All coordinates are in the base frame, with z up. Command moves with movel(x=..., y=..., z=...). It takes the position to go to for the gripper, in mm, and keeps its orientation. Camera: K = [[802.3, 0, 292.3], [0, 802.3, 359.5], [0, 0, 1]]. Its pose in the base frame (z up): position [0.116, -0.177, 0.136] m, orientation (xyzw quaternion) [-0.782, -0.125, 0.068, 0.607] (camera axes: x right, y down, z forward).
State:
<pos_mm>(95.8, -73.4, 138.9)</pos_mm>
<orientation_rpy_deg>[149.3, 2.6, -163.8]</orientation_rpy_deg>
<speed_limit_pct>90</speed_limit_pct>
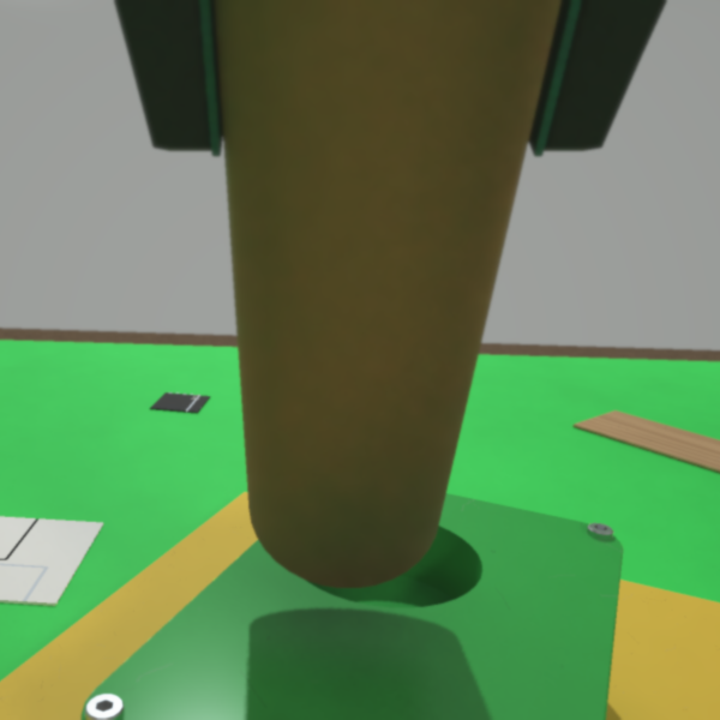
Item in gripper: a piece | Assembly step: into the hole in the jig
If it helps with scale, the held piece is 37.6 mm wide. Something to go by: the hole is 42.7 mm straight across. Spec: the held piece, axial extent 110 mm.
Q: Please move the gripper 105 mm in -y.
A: movel(x=95.8, y=-178.4, z=138.9)

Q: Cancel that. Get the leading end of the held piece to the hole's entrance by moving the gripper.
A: movel(x=102.1, y=-57.0, z=120.4)
